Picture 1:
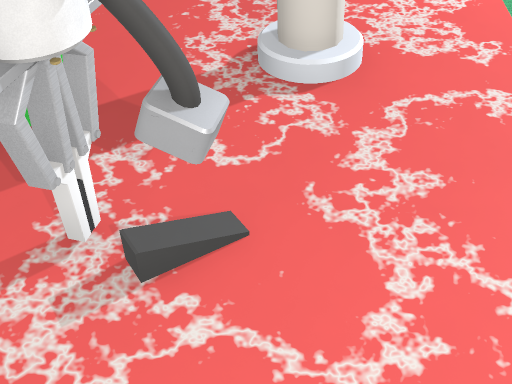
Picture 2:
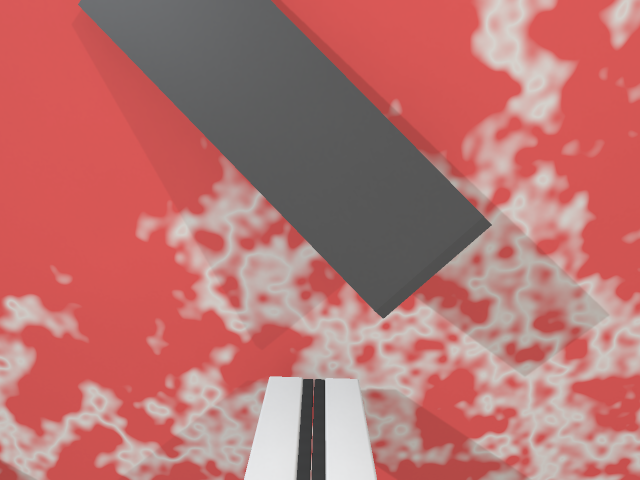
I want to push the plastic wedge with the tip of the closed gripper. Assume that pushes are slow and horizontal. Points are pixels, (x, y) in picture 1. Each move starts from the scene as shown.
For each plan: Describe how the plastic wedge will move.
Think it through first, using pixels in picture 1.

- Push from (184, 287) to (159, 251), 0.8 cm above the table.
Center of mass: (173, 243)
Looking along the push, its line passes 1.0 cm left of the center of mass.
Pushing on the left turns it clockwise.
Answer: It slides, and turns clockwise by about 25° (seen from above).

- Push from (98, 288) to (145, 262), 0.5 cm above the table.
Center of mass: (173, 243)
The line of the push goes through the center of mass.
That leaves almost no lever to turn it.
Answer: It slides along with almost no turn.
